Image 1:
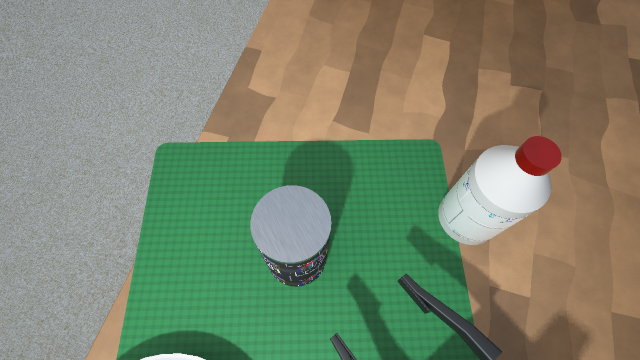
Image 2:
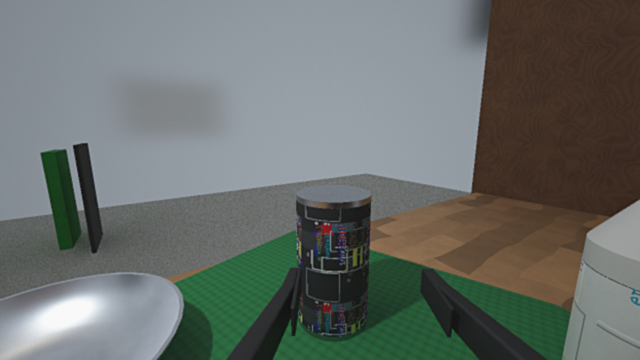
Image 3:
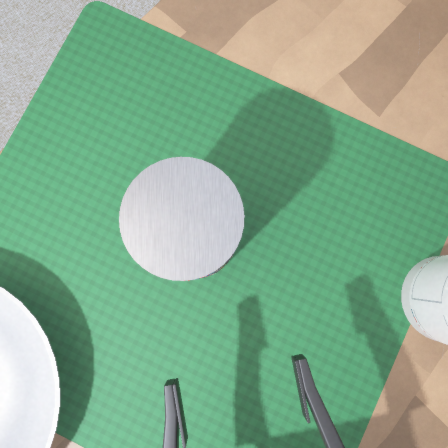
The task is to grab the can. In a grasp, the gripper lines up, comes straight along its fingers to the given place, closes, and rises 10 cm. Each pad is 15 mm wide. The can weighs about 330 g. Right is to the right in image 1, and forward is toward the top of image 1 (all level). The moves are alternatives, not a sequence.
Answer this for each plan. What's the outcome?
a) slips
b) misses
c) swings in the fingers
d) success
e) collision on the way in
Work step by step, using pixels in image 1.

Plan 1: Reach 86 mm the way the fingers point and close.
Open fingertips: [274, 248] and [335, 204]
Their height above the table: 92 mm
Way in: a finger hits the can at [288, 268].
Answer: e

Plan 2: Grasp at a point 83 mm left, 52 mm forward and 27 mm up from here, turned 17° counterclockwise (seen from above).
Open fingertips: [240, 268] and [292, 202]
Their height above the table: 119 mm
Way in: a finger hits the can at [330, 229].
Answer: e
